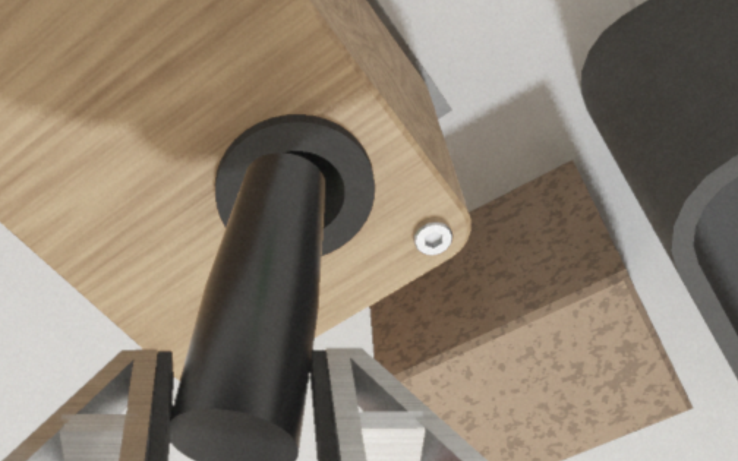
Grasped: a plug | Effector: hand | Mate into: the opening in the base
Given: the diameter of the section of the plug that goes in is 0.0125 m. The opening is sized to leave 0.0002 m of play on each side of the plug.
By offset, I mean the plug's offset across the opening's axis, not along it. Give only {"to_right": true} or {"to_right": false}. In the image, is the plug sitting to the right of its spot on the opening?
{"to_right": false}
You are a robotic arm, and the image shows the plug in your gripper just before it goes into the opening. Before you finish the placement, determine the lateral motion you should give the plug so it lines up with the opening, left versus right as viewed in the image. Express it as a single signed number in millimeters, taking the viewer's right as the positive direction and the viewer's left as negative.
+1.1 mm
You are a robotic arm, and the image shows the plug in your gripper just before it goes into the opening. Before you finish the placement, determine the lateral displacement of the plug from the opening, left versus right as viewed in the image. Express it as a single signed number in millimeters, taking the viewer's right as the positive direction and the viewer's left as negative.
-1.1 mm
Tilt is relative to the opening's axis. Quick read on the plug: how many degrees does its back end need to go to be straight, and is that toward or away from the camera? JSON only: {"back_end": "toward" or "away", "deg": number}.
{"back_end": "toward", "deg": 16}
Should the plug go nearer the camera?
No
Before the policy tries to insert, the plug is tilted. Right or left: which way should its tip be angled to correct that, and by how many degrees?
Left, 12 degrees
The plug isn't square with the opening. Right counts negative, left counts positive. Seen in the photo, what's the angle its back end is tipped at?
12°
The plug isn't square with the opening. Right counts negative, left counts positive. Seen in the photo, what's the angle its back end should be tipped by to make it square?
-12°
